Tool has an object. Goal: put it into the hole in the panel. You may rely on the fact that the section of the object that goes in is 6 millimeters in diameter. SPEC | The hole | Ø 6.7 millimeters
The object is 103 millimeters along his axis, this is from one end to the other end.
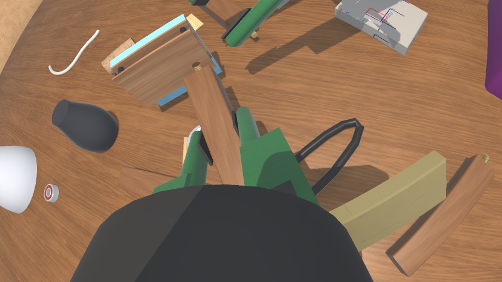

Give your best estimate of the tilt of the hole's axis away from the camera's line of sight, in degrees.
48 degrees

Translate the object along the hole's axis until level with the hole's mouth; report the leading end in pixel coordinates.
x=196, y=64

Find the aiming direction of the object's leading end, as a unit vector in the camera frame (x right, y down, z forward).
[-0.34, -0.83, 0.45]

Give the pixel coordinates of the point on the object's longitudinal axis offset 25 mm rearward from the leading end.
x=207, y=93

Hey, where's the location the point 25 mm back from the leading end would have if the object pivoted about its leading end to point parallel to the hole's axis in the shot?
x=207, y=93

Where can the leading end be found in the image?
x=197, y=68

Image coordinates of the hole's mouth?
x=196, y=65

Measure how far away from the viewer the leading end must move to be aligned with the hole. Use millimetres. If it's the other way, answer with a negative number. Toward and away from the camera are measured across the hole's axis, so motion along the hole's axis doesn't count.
1.2

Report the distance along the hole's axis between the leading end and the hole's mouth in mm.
5.0 mm
